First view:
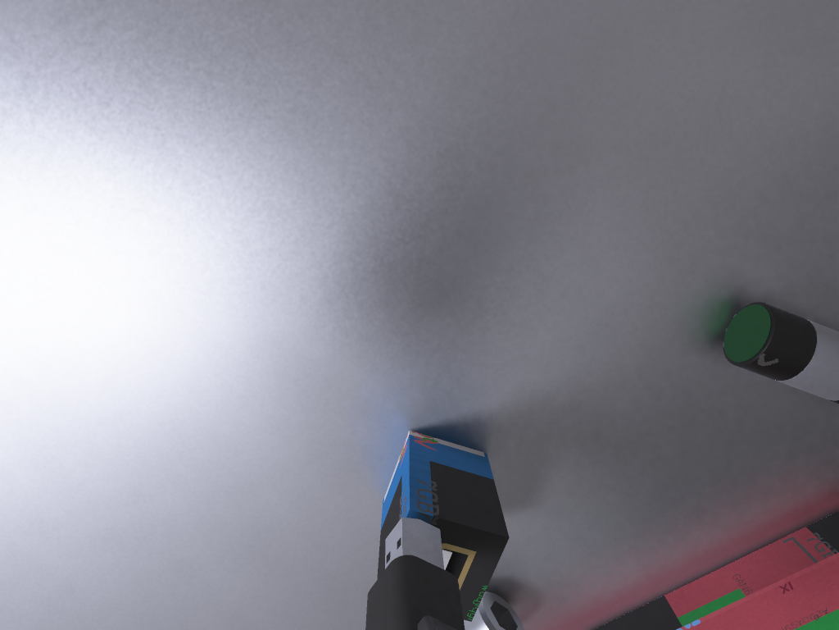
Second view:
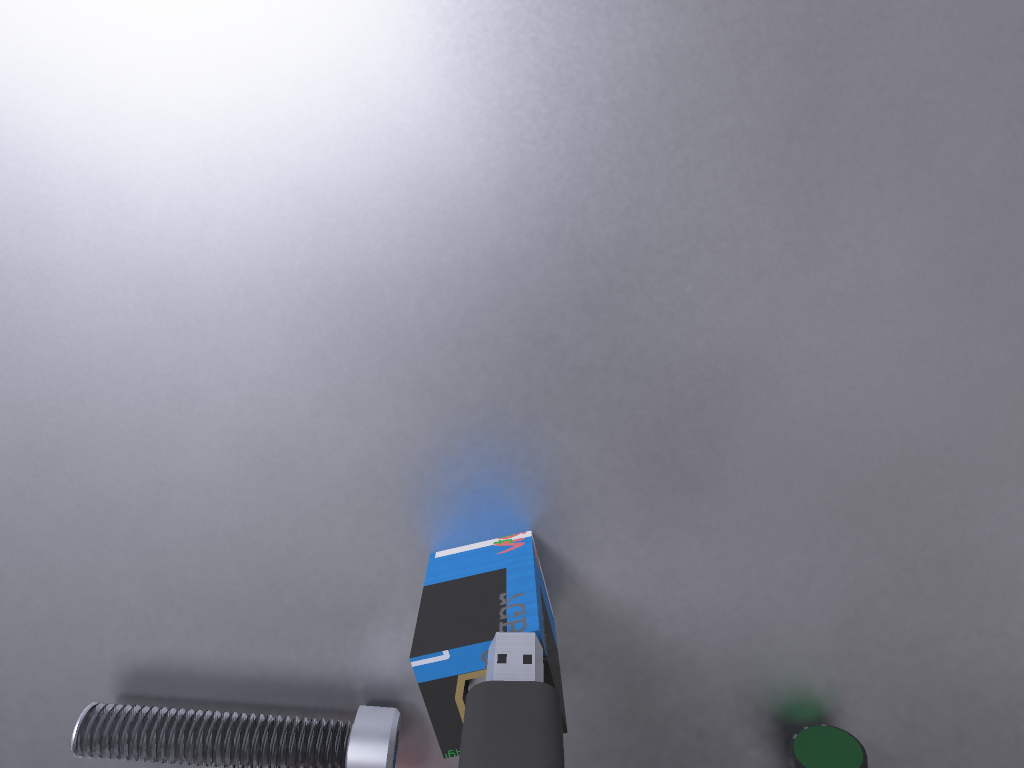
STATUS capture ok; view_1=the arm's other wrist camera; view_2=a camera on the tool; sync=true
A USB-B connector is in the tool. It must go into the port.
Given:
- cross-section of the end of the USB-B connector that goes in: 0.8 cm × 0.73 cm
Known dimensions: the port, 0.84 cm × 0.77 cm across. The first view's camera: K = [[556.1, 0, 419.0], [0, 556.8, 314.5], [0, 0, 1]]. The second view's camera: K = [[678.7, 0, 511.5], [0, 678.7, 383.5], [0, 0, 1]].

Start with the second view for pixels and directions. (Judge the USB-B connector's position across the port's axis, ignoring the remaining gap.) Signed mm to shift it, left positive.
3.9 mm
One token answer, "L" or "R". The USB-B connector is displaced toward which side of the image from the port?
R
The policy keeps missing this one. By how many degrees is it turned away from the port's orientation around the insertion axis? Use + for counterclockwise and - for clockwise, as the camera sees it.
-13.4°
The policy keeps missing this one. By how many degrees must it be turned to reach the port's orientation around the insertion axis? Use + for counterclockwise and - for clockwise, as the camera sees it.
13.4°
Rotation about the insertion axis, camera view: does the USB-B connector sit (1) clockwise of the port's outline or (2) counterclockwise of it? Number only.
1
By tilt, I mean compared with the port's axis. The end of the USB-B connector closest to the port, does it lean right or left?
It leans right.
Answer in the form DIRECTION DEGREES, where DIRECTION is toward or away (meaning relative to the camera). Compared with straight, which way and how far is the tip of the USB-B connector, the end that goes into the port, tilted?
toward 2.8
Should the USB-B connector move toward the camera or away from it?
away
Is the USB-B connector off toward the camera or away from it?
toward
